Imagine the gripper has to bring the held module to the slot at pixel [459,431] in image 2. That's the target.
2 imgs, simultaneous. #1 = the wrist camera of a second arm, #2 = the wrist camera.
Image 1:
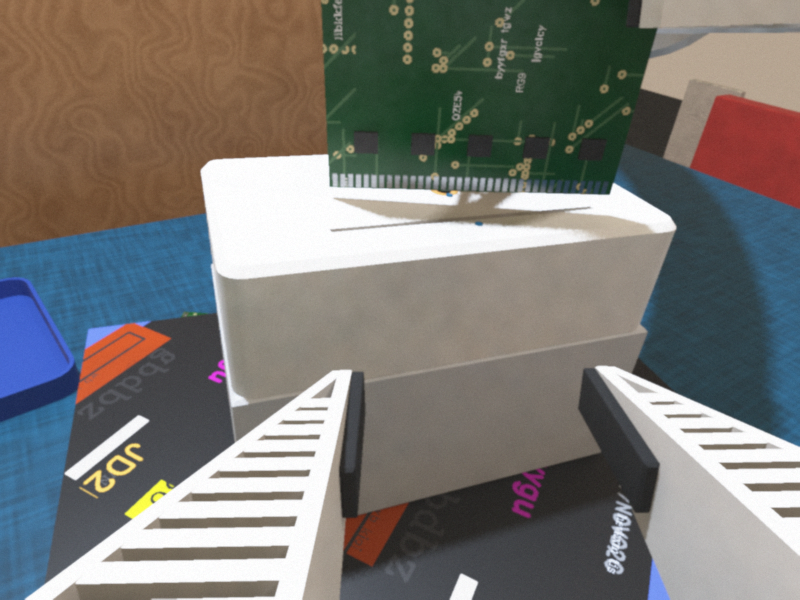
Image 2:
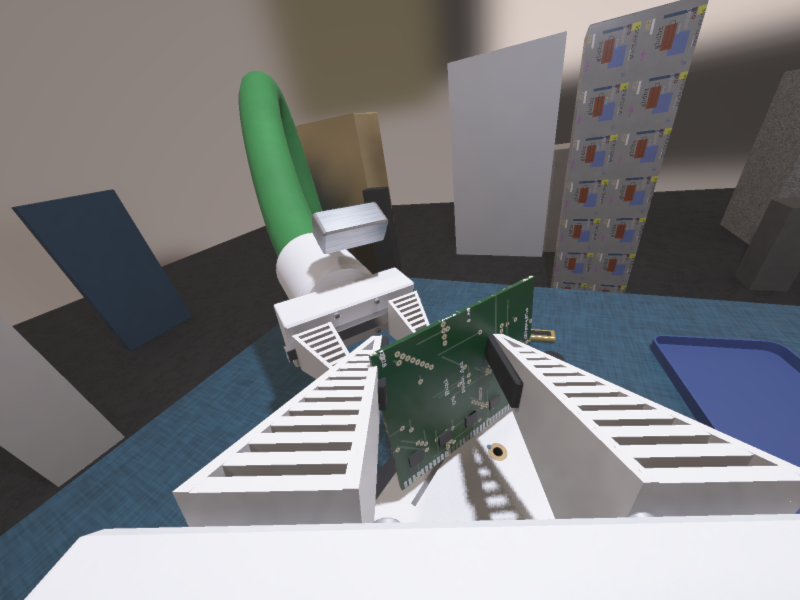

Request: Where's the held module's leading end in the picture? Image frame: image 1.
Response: [470, 190]
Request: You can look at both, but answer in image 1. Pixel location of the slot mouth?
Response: [472, 218]
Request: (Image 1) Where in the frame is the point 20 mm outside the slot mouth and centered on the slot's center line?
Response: [484, 140]
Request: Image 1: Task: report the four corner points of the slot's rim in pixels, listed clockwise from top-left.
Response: [333, 228], [587, 206], [591, 209], [335, 232]
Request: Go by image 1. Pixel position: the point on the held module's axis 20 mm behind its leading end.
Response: [479, 114]
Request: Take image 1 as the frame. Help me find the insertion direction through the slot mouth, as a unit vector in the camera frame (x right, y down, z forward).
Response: [-0.07, 0.83, 0.55]
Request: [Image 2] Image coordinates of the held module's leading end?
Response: [471, 436]
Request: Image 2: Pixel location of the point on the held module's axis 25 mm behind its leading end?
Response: [468, 393]
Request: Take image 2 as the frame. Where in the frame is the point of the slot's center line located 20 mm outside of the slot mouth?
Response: [457, 401]
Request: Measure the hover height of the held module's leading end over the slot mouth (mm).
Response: 4.4
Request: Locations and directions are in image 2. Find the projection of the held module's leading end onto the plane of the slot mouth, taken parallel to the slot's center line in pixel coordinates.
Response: [471, 442]
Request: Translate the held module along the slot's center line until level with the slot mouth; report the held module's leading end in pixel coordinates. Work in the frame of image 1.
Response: [467, 206]
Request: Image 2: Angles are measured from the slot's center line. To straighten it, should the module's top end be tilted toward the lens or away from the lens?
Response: Toward the lens, 4 degrees.
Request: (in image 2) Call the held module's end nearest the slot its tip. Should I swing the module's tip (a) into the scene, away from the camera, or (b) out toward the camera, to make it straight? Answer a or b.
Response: a
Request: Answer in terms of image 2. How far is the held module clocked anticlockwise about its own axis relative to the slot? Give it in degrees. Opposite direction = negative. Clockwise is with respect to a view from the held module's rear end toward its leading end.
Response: -19
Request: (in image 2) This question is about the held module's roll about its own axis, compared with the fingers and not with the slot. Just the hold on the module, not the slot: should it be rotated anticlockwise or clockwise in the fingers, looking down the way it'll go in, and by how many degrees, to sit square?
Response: Clockwise, 32°
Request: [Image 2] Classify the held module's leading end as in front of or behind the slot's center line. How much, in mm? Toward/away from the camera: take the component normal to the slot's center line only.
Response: 5.4 mm in front
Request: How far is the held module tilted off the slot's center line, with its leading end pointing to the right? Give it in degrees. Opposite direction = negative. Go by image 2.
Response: 1
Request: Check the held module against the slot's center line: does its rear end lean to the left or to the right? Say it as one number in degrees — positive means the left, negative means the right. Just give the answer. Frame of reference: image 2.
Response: 1
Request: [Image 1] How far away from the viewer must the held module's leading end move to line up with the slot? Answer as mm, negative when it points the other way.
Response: -7.3
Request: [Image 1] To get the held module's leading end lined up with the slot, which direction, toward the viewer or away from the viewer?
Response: Toward
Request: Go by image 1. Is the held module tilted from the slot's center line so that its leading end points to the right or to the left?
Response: Right
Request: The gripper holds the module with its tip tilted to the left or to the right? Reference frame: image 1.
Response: The tip is tilted to the right.
